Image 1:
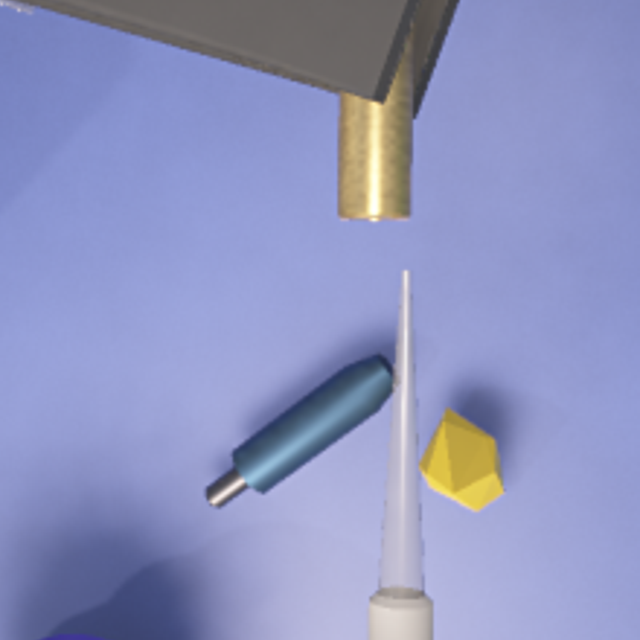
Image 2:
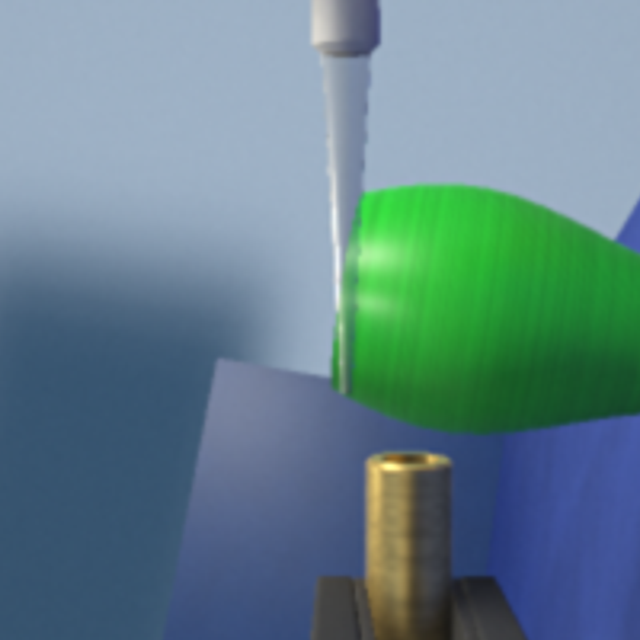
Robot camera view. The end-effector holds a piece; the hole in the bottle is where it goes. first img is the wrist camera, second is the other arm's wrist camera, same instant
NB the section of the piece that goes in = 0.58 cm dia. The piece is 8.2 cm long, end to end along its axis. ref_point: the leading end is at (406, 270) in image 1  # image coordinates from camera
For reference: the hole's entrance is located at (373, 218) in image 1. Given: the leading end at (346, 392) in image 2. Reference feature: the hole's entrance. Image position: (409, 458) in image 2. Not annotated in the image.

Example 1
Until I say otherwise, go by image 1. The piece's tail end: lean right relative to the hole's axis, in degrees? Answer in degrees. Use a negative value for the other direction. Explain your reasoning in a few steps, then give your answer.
Leading end at (406, 270)
30 mm back along its center line: (402, 513)
If it were straight, that would be at (402, 513)
The difference has a component of 0.0 px right
At about 8.2 px/mm, that's 0.0 / 8.2 = 0.0 mm
Its tail end leans asin(0.0 / 30) = 0° that way
=> 0

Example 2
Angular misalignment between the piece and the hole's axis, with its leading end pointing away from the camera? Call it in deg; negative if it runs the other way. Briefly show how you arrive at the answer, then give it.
Leading end at (406, 270)
30 mm back along its center line: (402, 513)
If it were straight, that would be at (402, 513)
The difference has a component of 0.0 px away from the camera
At about 1.63 px/mm, that's 0.0 / 1.63 = 0.0 mm
Its tail end leans asin(0.0 / 30) = 0° that way
=> 0

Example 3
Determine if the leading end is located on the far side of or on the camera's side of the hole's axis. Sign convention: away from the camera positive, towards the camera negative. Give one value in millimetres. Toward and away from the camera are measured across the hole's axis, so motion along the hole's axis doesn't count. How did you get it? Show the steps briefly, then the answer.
Image 1: leading end at (406, 270), hole at (373, 218)
Image 2: leading end at (346, 392), hole at (409, 458)
Let g be the gap along the axis, d the offset away from image 1's camera, and s the offset to the right in image 1
s ≈ 4.2 mm
In image 1 it looks 6.3 mm out along the axis: 1.0 g + 0.05 d = 6.3
In image 2 it looks -7.3 mm across the axis (right is positive): 0.99 d + 0.14 s = -7.3
Solving: g = 6.7 mm, d = -8.0 mm
=> -8.0

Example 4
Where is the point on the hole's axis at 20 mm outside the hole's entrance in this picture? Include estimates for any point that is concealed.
(371, 372)

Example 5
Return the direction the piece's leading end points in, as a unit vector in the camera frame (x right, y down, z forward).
[0.01, -1.00, -0.04]

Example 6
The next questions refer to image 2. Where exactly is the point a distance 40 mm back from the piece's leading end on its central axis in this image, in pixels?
(346, 53)

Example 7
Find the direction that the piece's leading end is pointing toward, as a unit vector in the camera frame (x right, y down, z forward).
[0.00, 1.00, -0.01]

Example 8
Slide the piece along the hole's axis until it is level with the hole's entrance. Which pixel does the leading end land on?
(346, 449)

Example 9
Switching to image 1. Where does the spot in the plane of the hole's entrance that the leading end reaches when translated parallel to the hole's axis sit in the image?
(407, 215)

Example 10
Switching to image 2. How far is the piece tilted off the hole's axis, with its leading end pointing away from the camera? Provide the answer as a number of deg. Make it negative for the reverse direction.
0
